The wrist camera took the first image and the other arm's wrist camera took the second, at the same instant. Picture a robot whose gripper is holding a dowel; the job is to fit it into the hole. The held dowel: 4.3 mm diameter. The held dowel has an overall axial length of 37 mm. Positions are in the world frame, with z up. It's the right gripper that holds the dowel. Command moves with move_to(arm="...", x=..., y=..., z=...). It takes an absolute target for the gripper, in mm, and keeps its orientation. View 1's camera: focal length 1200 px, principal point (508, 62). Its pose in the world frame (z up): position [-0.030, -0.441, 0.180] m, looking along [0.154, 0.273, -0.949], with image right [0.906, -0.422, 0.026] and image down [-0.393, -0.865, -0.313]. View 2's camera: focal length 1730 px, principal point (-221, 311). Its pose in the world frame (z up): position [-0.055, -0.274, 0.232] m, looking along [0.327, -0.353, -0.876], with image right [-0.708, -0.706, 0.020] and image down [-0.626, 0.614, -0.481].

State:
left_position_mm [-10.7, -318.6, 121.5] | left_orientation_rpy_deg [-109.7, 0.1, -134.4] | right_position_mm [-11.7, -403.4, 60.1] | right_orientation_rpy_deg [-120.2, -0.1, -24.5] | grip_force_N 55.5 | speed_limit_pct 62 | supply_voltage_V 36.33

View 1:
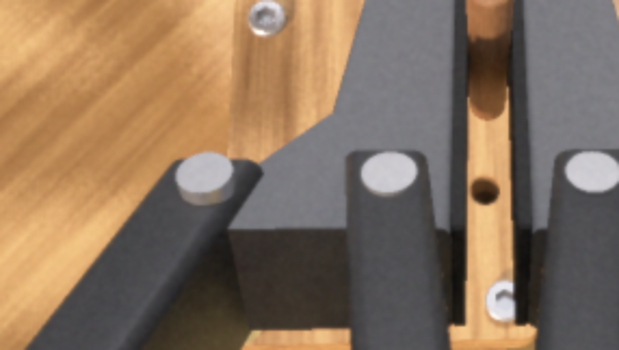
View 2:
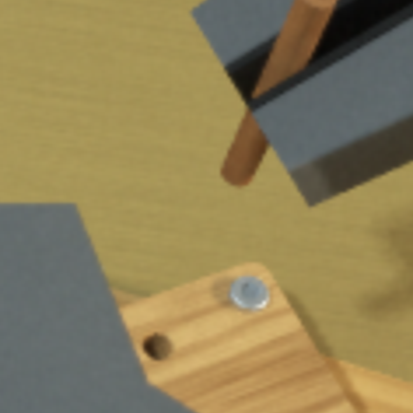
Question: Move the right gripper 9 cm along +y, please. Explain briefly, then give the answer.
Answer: Now at [-11.7, -403.4, 60.1]
Move by [0.0, 90.0, 0.0]
x: -11.7 + 0.0 = -11.7
y: -403.4 + 90.0 = -313.4
z: 60.1 + 0.0 = 60.1
Answer: move_to(arm="right", x=-11.7, y=-313.4, z=60.1)
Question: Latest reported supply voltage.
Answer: 36.33 V
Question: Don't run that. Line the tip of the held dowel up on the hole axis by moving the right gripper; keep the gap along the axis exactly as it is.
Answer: move_to(arm="right", x=-11.6, y=-403.4, z=60.1)
